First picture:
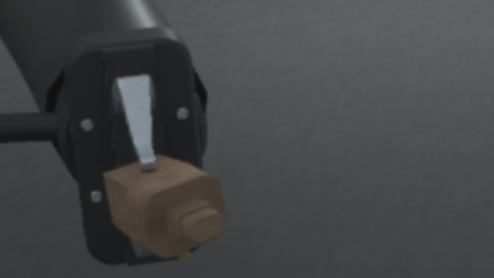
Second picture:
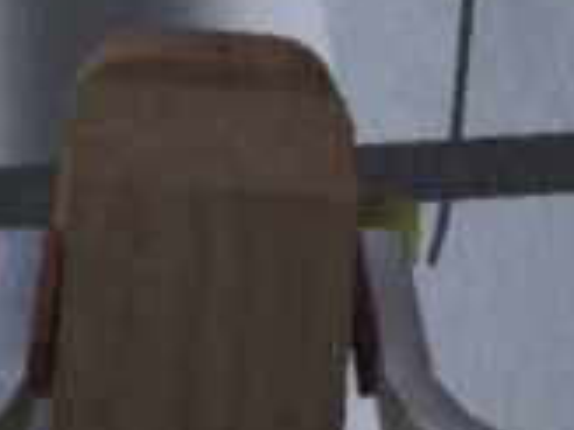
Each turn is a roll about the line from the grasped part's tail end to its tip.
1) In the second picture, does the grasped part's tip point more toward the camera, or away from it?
Away
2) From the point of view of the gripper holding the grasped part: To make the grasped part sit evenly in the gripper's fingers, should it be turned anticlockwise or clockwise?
Anticlockwise
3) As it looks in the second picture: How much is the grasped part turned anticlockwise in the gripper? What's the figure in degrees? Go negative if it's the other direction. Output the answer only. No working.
-5
